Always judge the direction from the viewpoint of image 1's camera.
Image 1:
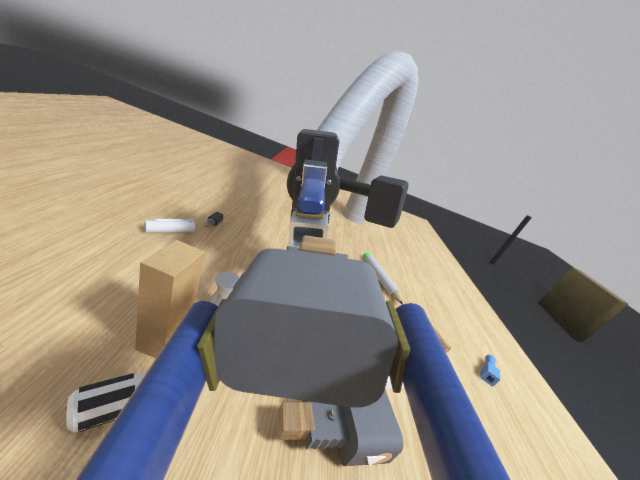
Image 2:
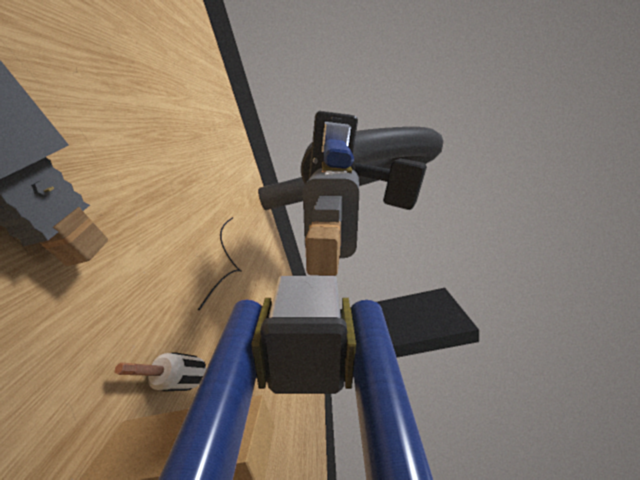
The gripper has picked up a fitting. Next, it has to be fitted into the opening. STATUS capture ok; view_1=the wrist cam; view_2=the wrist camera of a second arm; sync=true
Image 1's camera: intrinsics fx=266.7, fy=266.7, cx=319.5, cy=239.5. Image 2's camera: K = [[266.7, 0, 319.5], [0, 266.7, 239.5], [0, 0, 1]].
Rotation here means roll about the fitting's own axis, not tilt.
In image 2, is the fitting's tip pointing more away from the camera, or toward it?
Toward
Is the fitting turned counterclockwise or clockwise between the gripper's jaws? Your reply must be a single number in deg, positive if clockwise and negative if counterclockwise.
7
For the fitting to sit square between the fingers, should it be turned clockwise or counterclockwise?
Counterclockwise
